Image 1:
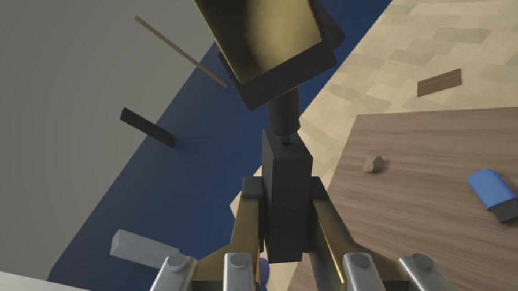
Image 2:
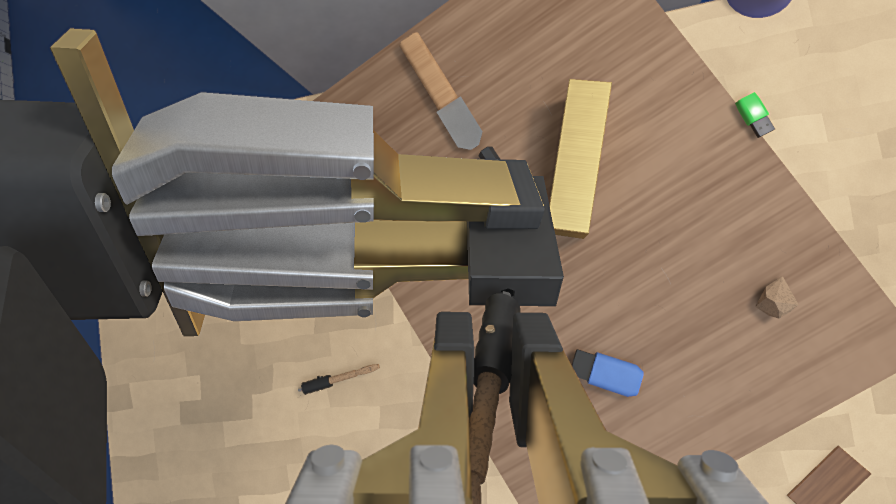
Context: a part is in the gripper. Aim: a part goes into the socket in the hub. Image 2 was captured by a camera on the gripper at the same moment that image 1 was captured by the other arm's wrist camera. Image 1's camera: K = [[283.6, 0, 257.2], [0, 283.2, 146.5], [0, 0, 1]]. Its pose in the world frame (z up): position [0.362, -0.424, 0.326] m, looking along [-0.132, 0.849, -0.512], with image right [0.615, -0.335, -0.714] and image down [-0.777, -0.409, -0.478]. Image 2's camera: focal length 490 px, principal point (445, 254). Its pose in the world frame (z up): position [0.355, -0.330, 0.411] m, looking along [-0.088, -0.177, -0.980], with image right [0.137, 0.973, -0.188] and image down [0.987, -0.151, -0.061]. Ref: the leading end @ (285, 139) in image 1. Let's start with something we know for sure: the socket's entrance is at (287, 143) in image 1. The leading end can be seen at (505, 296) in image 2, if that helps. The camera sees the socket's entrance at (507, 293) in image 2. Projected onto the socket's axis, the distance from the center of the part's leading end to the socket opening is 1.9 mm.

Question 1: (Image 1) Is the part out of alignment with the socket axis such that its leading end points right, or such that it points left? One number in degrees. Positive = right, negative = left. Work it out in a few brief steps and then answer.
Leading end at (285, 139)
10 mm back along its center line: (283, 115)
If it were straight, that would be at (287, 113)
The difference has a component of 2.9 px left
At about 2.97 px/mm, that's 2.9 / 2.97 = 1.0 mm
Its back end leans asin(1.0 / 10) = 6° that way, so its leading end points right
=> 6
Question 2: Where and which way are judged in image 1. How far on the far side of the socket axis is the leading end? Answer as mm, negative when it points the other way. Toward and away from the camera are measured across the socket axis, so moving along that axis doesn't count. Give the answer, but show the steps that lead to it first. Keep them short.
Image 1: leading end at (285, 139), socket at (287, 143)
Image 2: leading end at (505, 296), socket at (507, 293)
Let g be the gap along the axis, d the offset away from image 1's camera, and s the offset to the right in image 1
s ≈ -1.0 mm
In image 1 it looks 1.3 mm out along the axis: 0.91 g + 0.41 d = 1.3
In image 2 it looks -0.8 mm across the axis (right is positive): 0.93 d - 0.37 s = -0.8
Solving: g = 2.0 mm, d = -1.3 mm
=> -1.3
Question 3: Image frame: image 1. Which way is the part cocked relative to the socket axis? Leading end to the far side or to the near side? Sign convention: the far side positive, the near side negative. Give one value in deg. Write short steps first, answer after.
If it were straight, the part would be seen about 66° from end-on
It's seen about 53° from end-on
Its back end leans 66 - 53 = 13° to the near side, so its leading end points to the far side
=> 13
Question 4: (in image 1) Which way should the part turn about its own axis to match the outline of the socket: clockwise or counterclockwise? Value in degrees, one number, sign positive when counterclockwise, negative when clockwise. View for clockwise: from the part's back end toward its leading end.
-21
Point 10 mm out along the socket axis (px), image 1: (289, 117)
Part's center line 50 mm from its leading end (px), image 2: (476, 453)
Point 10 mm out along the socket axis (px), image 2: (510, 321)
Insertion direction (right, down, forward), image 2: [0.02, -0.72, 0.70]
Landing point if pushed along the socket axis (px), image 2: (504, 290)
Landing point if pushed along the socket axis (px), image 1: (285, 144)
